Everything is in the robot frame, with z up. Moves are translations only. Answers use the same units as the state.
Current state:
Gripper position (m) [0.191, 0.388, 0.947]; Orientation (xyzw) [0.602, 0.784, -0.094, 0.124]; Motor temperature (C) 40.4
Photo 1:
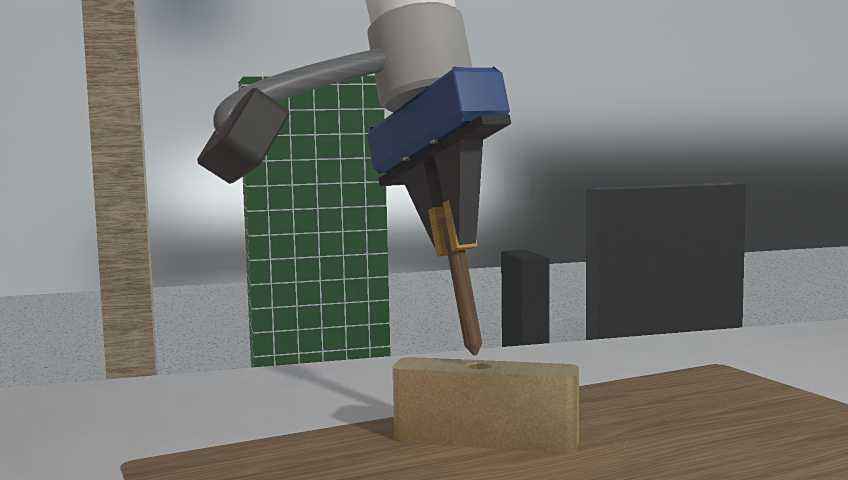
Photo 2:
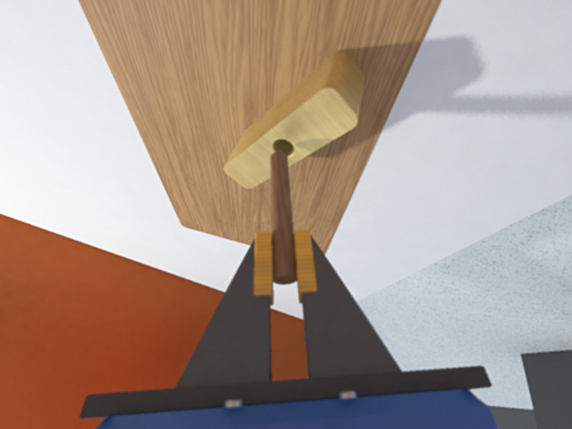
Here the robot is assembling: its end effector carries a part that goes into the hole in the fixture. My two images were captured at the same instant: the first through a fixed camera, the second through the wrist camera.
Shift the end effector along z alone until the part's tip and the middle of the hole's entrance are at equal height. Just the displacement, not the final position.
[0.000, 0.000, -0.007]
